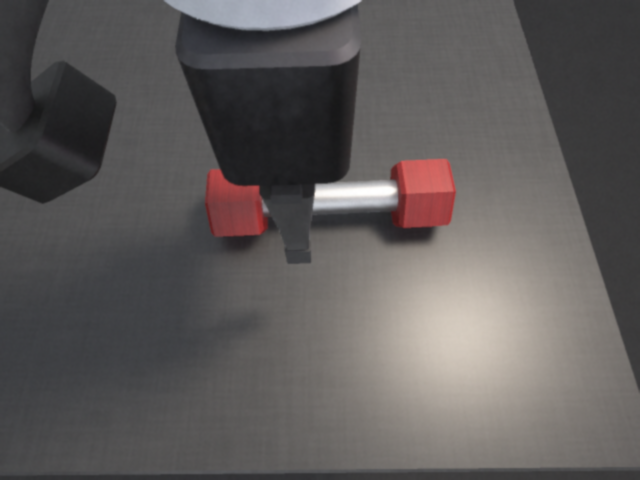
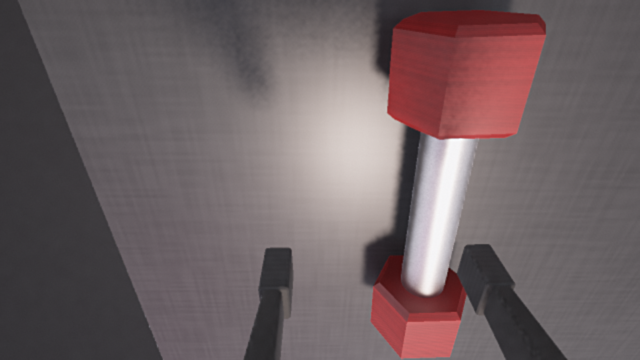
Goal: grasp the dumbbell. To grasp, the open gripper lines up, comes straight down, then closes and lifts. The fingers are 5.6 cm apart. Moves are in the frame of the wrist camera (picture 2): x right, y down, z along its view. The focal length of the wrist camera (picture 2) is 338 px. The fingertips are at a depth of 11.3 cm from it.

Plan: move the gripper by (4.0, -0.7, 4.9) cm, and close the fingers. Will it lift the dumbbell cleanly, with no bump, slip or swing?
No.

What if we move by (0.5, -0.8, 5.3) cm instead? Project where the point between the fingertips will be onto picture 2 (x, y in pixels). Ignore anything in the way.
(367, 219)

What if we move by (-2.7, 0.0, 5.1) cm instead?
(303, 235)

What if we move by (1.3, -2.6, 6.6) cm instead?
(380, 182)
